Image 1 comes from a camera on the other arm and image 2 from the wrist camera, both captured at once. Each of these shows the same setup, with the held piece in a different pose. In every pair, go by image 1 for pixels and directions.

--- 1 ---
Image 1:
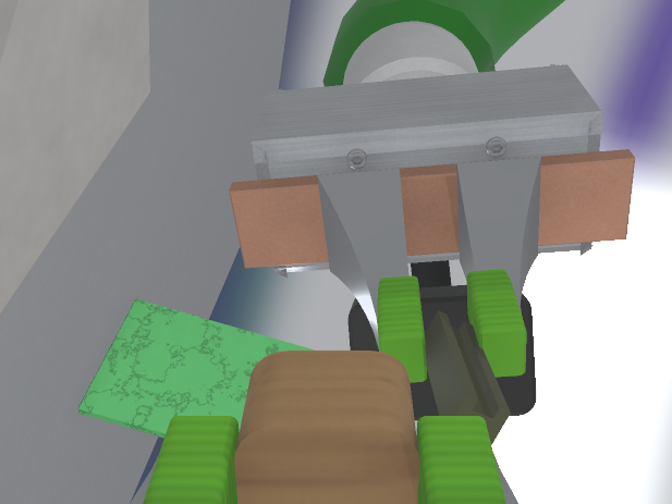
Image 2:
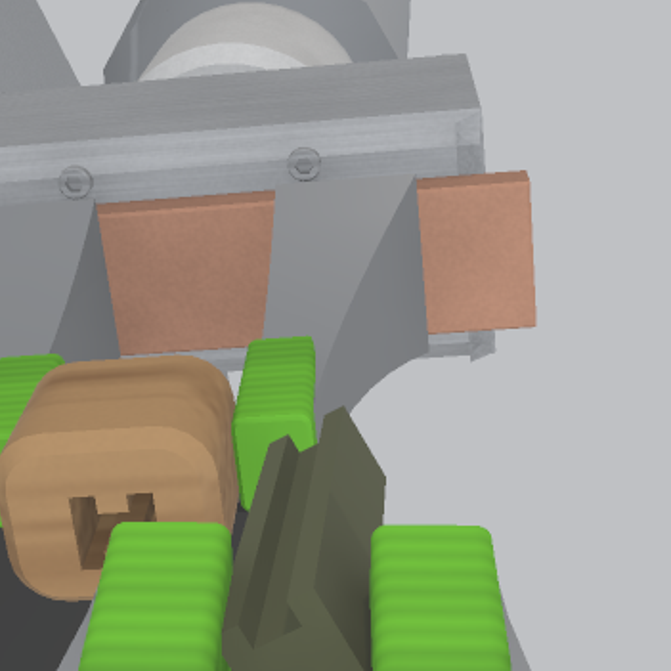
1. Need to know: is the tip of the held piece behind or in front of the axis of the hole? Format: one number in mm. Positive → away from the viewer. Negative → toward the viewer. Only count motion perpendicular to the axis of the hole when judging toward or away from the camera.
13.0
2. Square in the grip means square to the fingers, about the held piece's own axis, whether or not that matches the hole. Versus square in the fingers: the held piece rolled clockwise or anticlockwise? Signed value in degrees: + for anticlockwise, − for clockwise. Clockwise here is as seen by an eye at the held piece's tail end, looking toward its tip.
30.0
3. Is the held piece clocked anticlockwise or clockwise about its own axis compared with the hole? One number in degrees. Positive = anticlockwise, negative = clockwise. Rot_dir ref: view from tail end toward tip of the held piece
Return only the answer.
24.7
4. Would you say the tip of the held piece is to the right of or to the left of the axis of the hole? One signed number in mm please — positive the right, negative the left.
20.8
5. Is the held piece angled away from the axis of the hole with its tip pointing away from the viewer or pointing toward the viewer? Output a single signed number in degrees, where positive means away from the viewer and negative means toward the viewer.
-7.5
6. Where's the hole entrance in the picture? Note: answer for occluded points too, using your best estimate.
[335, 396]
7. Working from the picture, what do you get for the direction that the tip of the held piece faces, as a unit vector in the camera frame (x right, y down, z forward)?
[0.02, 0.31, -0.95]

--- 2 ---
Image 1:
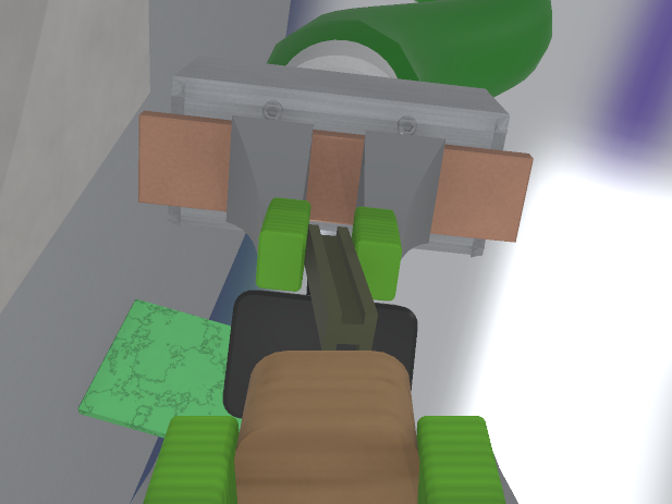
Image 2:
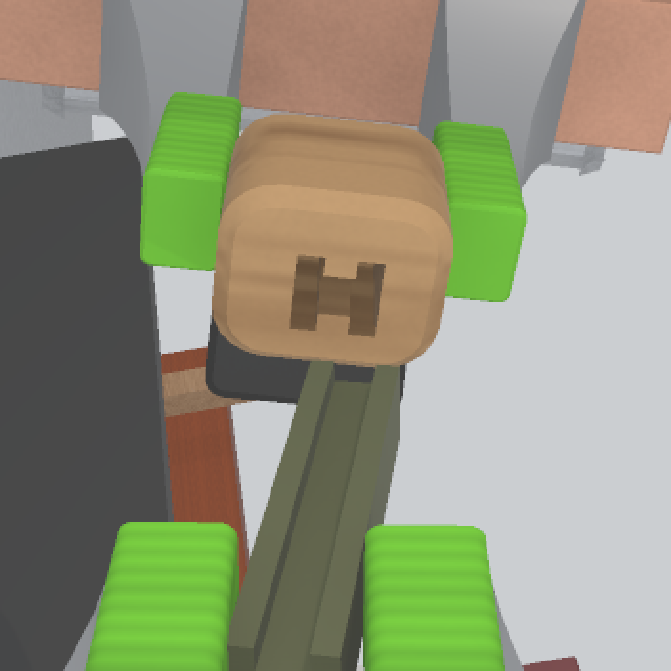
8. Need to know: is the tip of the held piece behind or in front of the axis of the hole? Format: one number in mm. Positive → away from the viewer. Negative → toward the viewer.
-2.7
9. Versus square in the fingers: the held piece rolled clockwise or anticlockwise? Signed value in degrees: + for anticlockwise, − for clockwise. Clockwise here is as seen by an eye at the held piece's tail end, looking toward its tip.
1.8
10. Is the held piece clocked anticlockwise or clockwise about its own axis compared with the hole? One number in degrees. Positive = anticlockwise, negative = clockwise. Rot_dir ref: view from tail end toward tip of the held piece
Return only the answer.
8.4
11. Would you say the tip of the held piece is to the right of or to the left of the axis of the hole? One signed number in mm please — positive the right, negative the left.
2.1
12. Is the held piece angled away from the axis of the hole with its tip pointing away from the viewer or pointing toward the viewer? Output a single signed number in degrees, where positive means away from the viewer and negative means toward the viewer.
-0.4
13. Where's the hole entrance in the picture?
[335, 396]
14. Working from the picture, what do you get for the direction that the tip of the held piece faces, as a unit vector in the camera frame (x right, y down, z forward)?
[0.14, 0.42, -0.89]

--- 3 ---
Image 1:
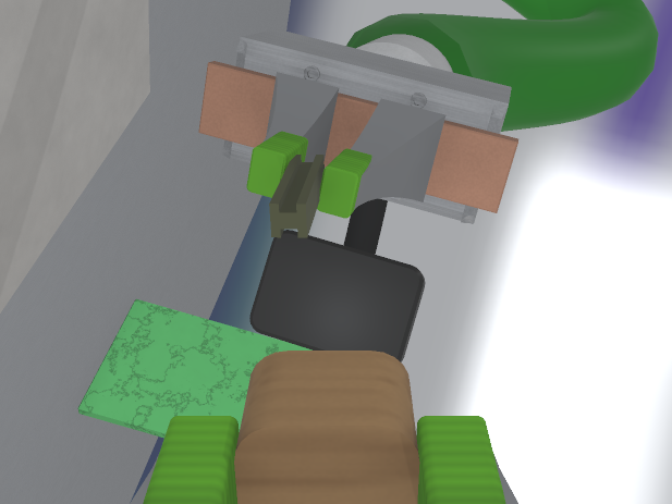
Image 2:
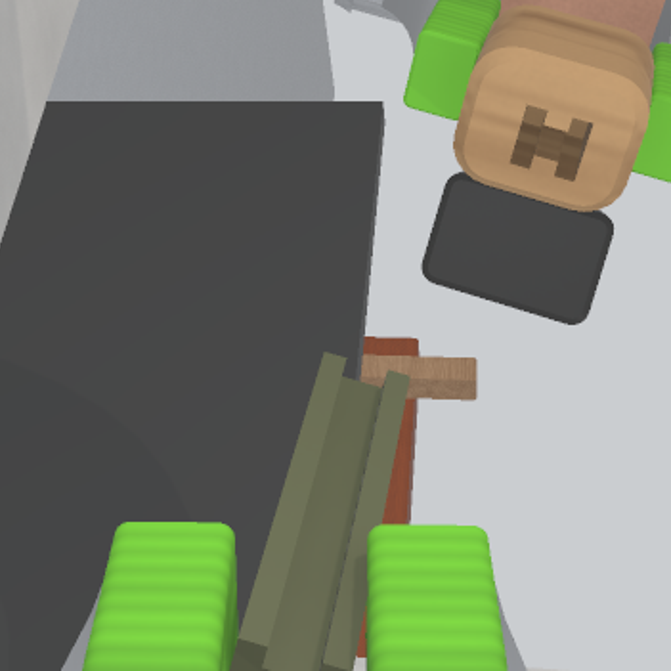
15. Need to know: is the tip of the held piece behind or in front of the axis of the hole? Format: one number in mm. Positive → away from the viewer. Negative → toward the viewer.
-0.8
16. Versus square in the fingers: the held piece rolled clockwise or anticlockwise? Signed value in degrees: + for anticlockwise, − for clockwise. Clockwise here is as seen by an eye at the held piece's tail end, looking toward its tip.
-12.3
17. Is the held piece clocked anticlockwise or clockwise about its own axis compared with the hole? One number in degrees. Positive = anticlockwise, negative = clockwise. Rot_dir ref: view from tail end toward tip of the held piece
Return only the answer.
-1.3
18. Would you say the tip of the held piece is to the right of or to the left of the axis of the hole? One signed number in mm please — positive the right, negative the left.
-11.0
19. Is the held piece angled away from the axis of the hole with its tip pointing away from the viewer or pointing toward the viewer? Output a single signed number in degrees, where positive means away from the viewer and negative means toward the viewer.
-0.4
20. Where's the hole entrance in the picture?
[335, 396]
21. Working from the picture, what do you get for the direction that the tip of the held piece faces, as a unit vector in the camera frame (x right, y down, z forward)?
[-0.08, 0.42, -0.91]

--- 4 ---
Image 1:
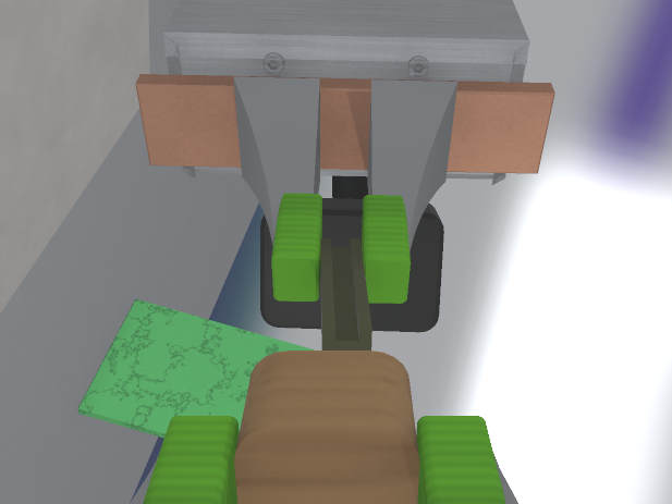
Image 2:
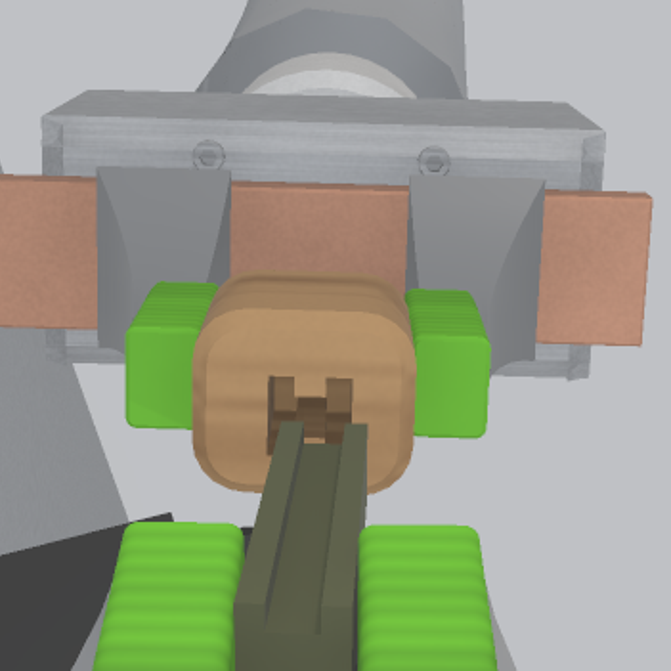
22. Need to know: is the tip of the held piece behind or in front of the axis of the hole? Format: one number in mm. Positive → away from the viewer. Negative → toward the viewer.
0.1
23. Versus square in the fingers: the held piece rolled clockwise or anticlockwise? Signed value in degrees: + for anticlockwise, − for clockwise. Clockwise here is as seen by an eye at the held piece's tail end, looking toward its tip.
0.0
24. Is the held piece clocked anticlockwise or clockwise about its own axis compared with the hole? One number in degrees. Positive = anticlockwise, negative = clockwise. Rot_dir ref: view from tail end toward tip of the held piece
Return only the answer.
1.2
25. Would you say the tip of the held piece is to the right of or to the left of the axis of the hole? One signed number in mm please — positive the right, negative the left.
1.7
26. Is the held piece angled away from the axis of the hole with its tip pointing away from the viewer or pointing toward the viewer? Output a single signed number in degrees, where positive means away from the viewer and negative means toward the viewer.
-0.2
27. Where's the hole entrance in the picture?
[335, 396]
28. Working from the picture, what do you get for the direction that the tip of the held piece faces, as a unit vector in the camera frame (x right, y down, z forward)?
[0.04, 0.43, -0.90]
